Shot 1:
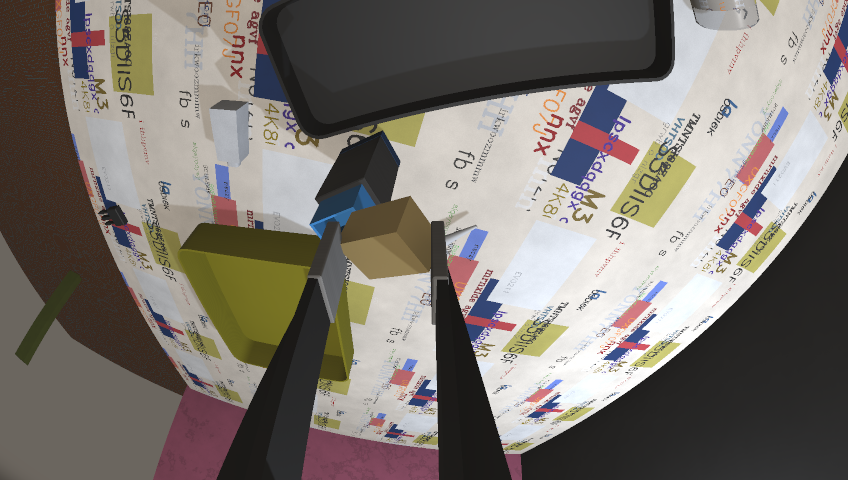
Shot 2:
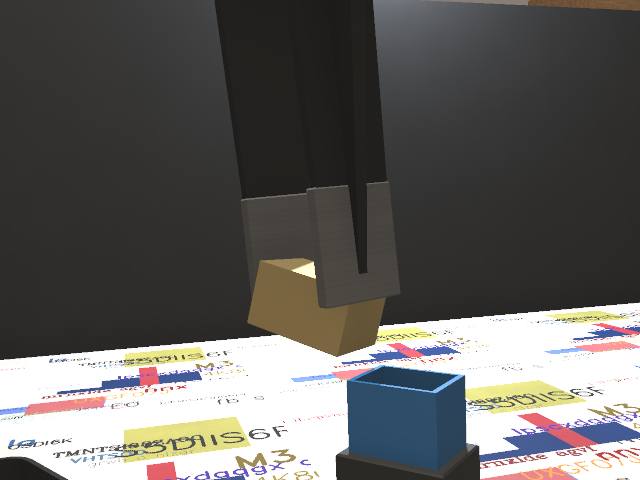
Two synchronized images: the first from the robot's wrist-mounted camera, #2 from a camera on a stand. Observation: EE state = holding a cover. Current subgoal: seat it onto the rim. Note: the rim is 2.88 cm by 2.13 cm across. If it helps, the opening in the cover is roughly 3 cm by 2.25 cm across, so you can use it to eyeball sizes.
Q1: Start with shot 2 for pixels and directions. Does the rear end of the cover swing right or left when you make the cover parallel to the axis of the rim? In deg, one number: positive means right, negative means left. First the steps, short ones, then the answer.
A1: Leading end at (311, 334)
10 mm back along its center line: (318, 305)
If it were straight, that would be at (310, 304)
The difference has a component of 7.6 px right
At about 3.08 px/mm, that's 7.6 / 3.08 = 2.5 mm
Its rear end leans asin(2.5 / 10) = 14° that way, so its leading end points left
=> -14
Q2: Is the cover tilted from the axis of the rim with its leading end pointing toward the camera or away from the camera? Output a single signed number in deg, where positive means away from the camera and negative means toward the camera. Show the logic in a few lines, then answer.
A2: If it were straight, the cover would be seen about 79° from end-on
It's seen about 75° from end-on
Its rear end leans 79 - 75 = 4° toward the camera, so its leading end points away from the camera
=> 4
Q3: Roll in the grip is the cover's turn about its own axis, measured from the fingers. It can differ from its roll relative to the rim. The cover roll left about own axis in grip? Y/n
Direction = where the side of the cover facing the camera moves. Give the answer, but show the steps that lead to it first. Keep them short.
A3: Across its leading end, its midline runs from (269, 318) to (357, 351)
Square in the fingers, that would run from (288, 318) to (338, 352)
So it's rolled about 30° right
=> No
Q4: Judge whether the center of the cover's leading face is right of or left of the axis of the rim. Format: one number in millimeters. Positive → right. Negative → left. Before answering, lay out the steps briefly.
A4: Leading end at (311, 334), rim at (406, 377)
Gap along the axis ≈ 10.2 mm
Pushed straight on, it lands at (313, 365)
Its miss has a component of 92.5 px left
Scale that way ≈ 3.2 px/mm
Offset = 92.5 / 3.2 = 28.9 mm
=> -28.9
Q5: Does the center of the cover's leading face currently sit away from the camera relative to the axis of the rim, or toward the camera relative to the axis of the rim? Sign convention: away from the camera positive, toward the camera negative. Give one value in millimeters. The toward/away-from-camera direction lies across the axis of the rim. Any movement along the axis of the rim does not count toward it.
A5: 17.5
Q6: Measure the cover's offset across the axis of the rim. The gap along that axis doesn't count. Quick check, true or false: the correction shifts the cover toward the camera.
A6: True
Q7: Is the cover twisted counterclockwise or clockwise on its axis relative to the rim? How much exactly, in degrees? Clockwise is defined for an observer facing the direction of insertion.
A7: Counterclockwise, 4 degrees
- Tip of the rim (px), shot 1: (341, 230)
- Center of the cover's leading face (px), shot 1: (395, 223)
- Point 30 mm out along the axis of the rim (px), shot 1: (326, 271)
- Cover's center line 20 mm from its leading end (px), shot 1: (381, 257)
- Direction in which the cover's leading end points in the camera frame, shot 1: [0.23, -0.76, 0.61]
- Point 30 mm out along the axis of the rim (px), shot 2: (403, 278)
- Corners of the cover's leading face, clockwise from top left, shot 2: (247, 323), (290, 314), (374, 345), (337, 357)
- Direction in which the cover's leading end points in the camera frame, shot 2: [-0.21, 0.97, 0.13]
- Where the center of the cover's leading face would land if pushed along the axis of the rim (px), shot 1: (397, 210)
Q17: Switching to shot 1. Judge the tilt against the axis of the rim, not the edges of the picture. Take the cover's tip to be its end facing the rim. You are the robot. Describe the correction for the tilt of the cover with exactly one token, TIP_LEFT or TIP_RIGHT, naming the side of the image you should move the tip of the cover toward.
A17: TIP_LEFT
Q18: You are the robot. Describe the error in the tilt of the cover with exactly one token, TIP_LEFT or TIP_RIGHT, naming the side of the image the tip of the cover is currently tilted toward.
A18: TIP_RIGHT
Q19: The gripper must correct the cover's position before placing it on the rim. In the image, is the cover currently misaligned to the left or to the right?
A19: To the right
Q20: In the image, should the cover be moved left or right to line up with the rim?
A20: Left
